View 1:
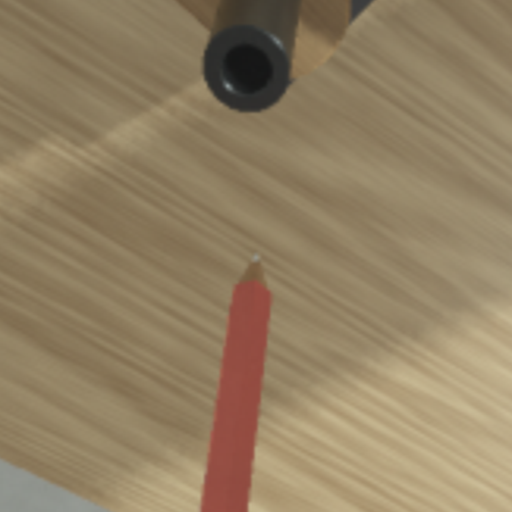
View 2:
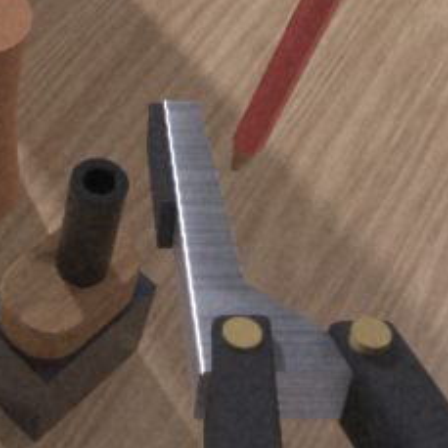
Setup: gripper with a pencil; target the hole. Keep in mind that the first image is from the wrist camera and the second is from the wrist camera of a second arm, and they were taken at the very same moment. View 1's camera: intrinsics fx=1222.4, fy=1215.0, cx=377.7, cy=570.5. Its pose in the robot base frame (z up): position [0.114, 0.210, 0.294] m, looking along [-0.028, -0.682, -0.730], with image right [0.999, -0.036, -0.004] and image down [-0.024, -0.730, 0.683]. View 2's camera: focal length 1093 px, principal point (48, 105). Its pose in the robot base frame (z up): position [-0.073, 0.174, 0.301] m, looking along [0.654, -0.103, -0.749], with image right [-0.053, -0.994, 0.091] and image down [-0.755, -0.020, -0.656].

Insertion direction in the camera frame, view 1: [0.00, -0.68, 0.73]
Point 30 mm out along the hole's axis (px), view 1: (229, 147)

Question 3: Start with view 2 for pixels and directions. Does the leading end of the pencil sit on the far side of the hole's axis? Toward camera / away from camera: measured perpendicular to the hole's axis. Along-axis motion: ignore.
Yes

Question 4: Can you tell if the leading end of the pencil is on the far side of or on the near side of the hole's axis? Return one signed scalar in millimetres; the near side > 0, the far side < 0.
-9.4
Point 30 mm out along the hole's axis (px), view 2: (116, 99)
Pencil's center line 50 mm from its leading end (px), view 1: (232, 440)
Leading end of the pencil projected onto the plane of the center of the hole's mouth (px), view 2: (227, 186)
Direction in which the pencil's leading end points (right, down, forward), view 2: [-0.18, 0.65, 0.74]

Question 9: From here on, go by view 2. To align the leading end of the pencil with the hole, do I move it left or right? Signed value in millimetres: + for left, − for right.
30.4

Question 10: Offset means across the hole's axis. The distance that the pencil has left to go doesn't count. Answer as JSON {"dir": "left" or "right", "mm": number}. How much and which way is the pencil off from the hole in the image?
{"dir": "right", "mm": 30.4}
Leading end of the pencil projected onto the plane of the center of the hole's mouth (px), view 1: (258, 244)
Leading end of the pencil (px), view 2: (230, 176)

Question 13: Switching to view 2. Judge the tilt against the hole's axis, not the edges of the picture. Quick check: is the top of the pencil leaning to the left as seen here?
No.

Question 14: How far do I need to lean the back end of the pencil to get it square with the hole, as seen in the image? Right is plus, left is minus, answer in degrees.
-5°
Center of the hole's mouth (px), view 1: (246, 70)
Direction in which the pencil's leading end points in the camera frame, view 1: [0.01, -0.75, 0.67]
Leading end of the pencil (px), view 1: (256, 255)
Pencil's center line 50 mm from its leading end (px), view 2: (302, 34)
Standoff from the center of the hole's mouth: 4.0 mm
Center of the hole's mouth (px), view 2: (99, 180)

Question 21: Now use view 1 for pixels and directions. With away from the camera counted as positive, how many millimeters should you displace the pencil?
-31.0 mm

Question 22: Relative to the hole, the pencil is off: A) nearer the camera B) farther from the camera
B

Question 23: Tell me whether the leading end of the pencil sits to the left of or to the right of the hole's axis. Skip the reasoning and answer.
Right

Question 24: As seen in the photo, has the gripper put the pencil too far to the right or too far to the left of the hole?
It has put it too far to the right.
